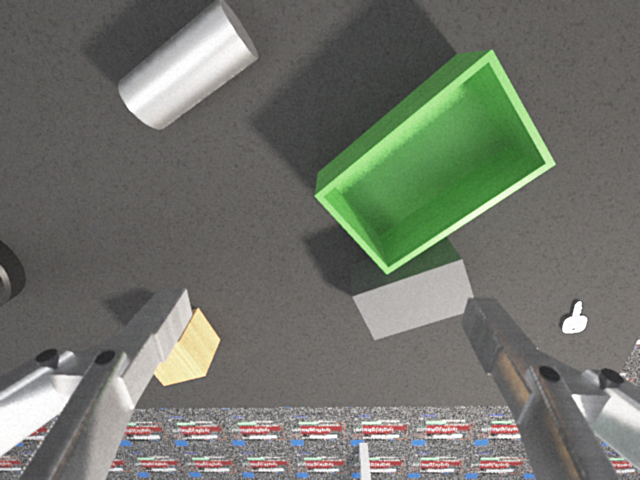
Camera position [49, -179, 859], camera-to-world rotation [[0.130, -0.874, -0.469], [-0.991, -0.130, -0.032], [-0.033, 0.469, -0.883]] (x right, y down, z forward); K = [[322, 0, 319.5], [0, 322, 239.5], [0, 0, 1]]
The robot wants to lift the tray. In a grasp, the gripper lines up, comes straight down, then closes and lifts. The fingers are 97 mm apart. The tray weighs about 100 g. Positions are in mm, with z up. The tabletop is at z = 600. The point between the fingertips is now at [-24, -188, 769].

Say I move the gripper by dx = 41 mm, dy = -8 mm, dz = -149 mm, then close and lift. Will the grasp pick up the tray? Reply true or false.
true

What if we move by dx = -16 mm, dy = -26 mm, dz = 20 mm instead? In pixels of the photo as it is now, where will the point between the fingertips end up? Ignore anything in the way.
[397, 395]

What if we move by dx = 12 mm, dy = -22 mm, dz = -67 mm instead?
[372, 209]

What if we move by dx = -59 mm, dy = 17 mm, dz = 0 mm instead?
[267, 406]

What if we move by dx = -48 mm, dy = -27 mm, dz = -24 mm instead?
[367, 356]

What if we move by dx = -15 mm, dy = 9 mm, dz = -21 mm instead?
[300, 299]

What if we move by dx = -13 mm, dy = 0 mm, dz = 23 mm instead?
[318, 387]
